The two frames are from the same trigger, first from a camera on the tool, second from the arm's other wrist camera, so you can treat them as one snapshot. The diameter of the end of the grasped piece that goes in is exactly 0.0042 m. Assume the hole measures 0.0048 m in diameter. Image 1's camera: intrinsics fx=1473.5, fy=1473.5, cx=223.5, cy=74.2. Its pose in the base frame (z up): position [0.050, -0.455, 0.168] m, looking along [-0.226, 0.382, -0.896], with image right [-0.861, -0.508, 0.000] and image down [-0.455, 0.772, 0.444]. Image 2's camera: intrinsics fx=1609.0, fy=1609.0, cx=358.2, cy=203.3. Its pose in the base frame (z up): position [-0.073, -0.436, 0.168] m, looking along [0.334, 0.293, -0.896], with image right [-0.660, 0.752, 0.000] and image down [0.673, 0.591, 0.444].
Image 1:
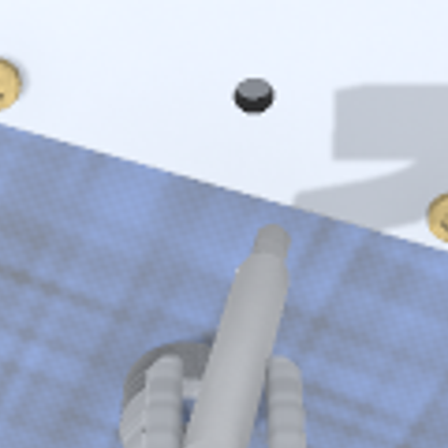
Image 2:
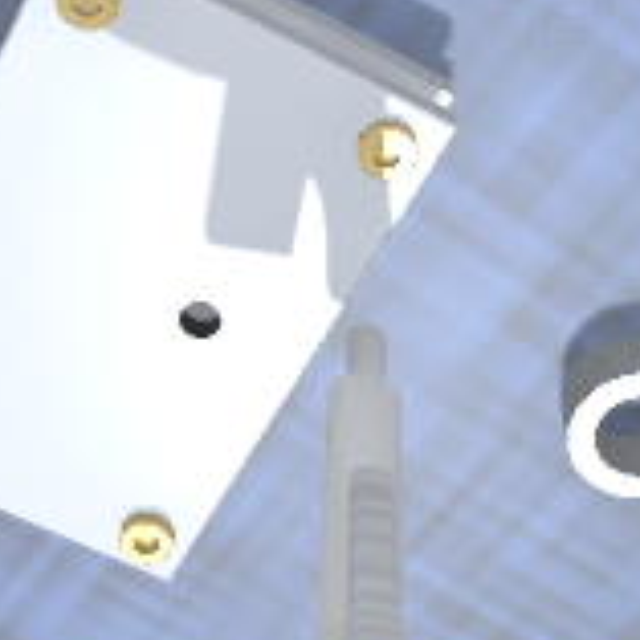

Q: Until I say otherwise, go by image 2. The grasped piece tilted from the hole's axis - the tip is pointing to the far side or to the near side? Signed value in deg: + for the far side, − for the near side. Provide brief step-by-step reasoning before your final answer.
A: If it were straight, the grasped piece would be seen about 31° from end-on
It's seen about 42° from end-on
Its rear end leans 42 - 31 = 11° to the far side, so its tip points to the near side
Final answer: -11
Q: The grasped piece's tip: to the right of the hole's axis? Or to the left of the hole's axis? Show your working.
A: Tip at (366,338), hole at (200,320)
Gap along the axis ≈ 2.4 mm
Pushed straight in, it lands at (365,327)
Its miss has a component of 165.5 px right
Scale that way ≈ 8.99 px/mm
Offset = 165.5 / 8.99 = 18.4 mm
Final answer: Right
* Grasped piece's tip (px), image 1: (273,238)
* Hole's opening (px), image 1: (253,96)
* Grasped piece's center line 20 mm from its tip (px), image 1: (245,337)
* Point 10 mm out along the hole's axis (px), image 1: (255,136)
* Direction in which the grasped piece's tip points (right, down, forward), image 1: [0.18, -0.45, 0.87]
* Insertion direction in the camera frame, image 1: [0.00, -0.44, 0.90]
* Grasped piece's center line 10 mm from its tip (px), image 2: (364,402)
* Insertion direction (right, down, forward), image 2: [0.00, -0.44, 0.90]
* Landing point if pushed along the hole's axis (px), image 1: (273,227)
